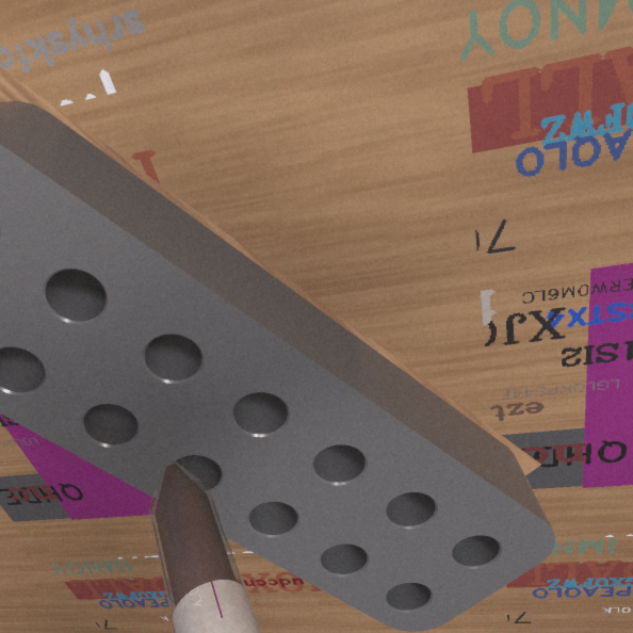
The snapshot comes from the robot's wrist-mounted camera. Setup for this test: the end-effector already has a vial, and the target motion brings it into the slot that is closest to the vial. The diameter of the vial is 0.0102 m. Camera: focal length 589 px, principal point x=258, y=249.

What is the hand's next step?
Tilt the vial's back end 17° to the left and 8° further from the camera, pivoting on its tip. Shift the vial 3.5 mm to the left and 4.3 mm further from the camera. Then push it straight in.

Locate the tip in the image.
x=170, y=466

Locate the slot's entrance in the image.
x=172, y=359

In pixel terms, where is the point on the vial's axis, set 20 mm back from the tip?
x=196, y=559

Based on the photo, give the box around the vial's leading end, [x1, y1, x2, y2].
[163, 460, 177, 472]

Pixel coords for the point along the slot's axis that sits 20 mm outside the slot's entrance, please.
x=159, y=420

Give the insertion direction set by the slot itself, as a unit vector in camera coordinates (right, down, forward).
[0.00, -0.44, 0.90]

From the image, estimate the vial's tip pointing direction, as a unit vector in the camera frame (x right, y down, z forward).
[-0.32, -0.36, 0.88]

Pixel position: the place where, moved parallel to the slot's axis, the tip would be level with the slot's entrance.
x=191, y=347

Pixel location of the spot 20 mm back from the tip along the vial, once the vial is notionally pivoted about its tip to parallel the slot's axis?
x=151, y=573
